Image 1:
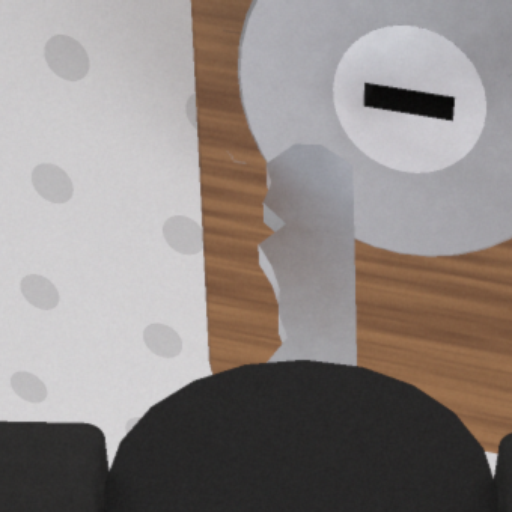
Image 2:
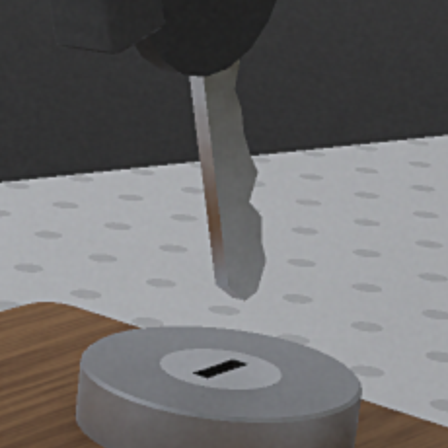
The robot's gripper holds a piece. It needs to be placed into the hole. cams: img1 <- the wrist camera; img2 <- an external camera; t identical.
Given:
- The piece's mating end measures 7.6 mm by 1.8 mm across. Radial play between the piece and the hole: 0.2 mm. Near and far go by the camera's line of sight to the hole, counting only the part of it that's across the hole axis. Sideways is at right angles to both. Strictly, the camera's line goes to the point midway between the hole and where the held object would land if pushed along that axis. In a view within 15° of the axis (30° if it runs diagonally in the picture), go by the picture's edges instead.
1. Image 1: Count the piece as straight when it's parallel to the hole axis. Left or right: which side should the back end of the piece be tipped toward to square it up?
Left

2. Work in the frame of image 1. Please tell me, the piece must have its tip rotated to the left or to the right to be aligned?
To the right.

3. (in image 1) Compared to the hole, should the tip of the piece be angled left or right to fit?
Right.

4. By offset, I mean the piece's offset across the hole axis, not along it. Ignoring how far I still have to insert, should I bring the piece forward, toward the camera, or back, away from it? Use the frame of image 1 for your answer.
I should bring it forward.

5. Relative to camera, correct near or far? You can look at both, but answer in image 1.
Near

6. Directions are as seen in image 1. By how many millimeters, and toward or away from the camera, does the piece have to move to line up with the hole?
5.2 mm toward the camera.

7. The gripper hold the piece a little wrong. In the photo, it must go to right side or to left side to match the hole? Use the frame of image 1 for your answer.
Right side

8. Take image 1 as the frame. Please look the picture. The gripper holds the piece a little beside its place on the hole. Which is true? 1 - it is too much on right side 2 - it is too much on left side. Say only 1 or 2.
2

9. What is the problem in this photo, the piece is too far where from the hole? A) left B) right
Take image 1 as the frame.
A
